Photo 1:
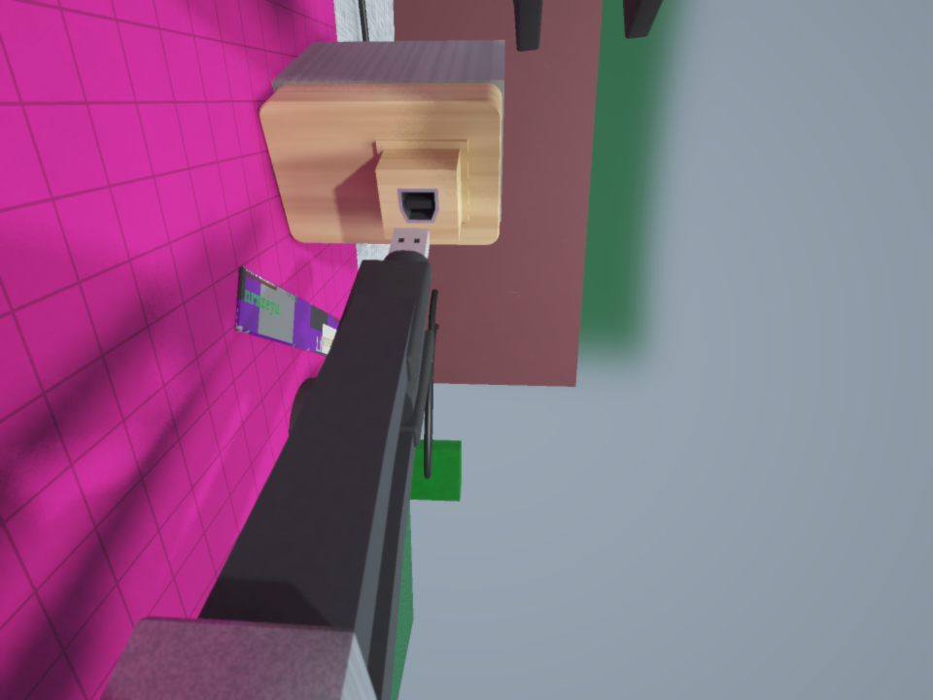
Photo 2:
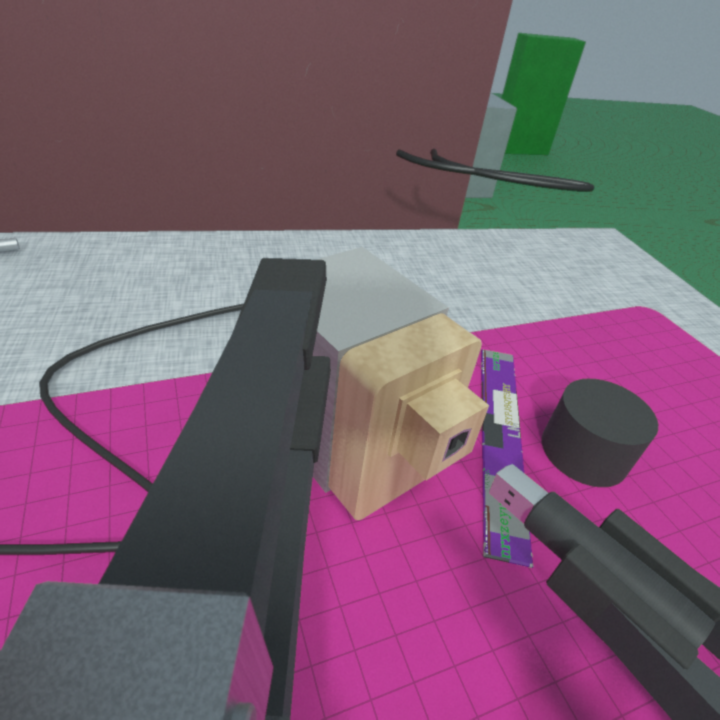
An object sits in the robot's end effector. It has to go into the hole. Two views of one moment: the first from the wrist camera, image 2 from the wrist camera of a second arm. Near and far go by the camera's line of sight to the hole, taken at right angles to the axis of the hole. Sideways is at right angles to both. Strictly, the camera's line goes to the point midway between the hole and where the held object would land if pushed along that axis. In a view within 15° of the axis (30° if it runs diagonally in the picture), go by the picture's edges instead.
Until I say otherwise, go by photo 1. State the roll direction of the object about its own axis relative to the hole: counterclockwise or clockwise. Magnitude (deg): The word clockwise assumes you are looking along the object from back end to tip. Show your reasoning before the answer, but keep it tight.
Across its tip, its midline runs from [395, 240] to [429, 241]
Matched to the hole, that would run from [395, 241] to [429, 240]
So it's rolled about 2° clockwise
Final answer: clockwise, 2°
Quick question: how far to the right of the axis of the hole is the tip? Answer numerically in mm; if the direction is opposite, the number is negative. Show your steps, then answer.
Tip at [412, 241], hole at [418, 206]
Gap along the axis ≈ 14.7 mm
Pushed straight in, it lands at [419, 211]
Its miss has a component of 2.2 px right
Scale that way ≈ 3.94 px/mm
Offset = 2.2 / 3.94 = 0.6 mm
Final answer: 0.6
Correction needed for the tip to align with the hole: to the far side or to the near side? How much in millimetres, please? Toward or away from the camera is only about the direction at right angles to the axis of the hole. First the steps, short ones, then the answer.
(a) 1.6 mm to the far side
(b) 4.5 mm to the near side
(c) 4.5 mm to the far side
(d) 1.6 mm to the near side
Photo 1: tip at [412, 241], hole at [418, 206]
Photo 2: tip at [500, 476], hole at [457, 443]
Let g be the gap along the axis, d the offset away from photo 1's camera, and s the offset to the right in photo 1
s ≈ 0.6 mm
In photo 1 it looks 8.2 mm out along the axis: 0.47 g + 0.88 d = 8.2
In photo 2 it looks 14.0 mm out along the axis: 0.94 g + 0.29 d - 0.19 s = 14.0
Solving: g = 14.5 mm, d = 1.6 mm
Final answer: d
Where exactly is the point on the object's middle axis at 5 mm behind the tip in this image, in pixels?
[410, 252]
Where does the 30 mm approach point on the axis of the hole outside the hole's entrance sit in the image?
[402, 271]
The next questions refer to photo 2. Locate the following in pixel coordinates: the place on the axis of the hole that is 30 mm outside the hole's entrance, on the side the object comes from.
[544, 522]
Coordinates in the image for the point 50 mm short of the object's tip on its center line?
[690, 636]
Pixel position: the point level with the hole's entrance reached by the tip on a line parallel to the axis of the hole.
[460, 440]
